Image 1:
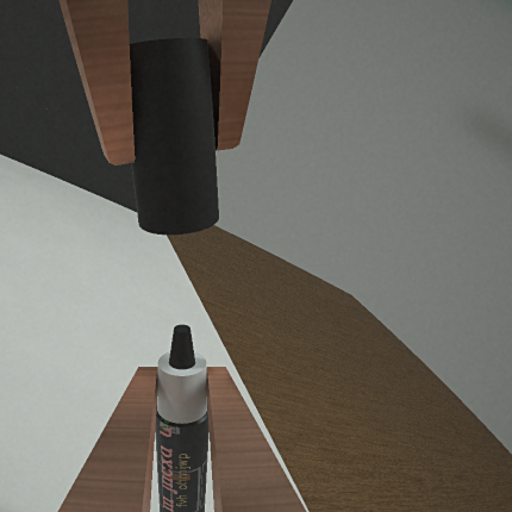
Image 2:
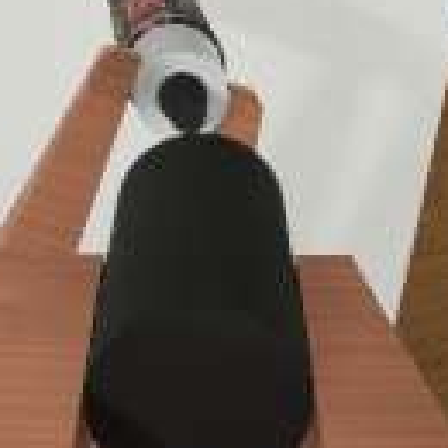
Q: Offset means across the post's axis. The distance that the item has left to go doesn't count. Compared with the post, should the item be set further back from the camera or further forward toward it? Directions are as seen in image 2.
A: Further forward

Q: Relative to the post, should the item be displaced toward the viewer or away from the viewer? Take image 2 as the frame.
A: Toward the viewer

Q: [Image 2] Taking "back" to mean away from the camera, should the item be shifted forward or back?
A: forward

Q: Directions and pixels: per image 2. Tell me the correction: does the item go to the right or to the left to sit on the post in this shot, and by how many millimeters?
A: To the right, 2 millimeters

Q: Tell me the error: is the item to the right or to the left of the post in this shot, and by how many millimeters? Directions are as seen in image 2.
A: To the left, 2 millimeters

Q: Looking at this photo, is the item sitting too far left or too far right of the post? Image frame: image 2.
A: It's sitting too far left.

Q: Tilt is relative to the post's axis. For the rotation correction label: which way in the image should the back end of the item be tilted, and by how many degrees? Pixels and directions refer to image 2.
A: Right, 7°
